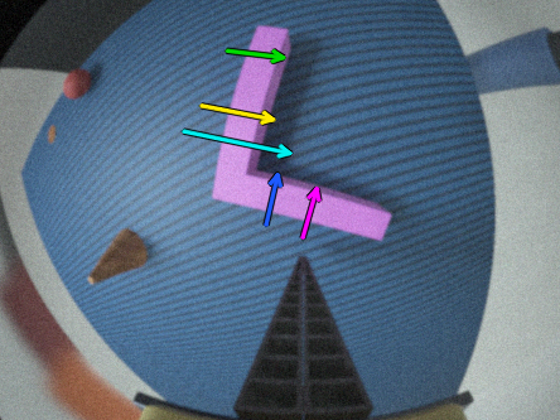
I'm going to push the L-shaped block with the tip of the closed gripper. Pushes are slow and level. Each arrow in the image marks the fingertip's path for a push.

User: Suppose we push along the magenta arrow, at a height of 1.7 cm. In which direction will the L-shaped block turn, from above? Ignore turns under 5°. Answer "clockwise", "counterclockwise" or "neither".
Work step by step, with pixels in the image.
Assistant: The push goes from (302, 237) to (316, 189).
In the image, it goes mostly up.
The center of mass is at (280, 152).
The push's line passes right of the center of mass.
Pushing up, right of the center of mass, turns it counterclockwise.
Answer: counterclockwise
